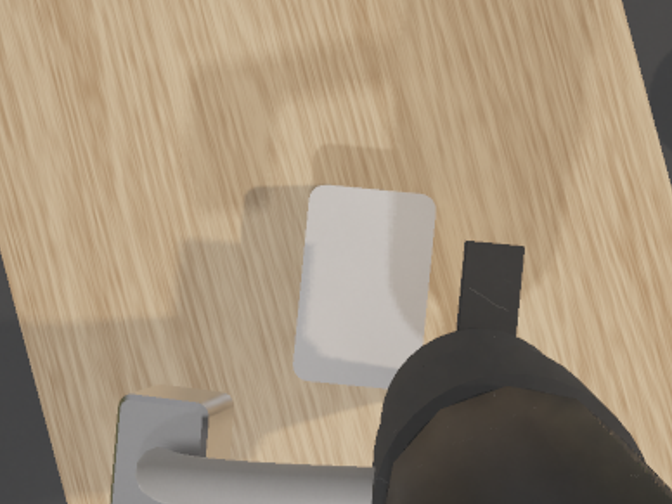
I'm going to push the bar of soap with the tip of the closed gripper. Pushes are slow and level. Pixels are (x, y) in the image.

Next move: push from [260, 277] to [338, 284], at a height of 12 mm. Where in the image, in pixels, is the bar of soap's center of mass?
[364, 284]

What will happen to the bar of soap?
It slides along with almost no turn.
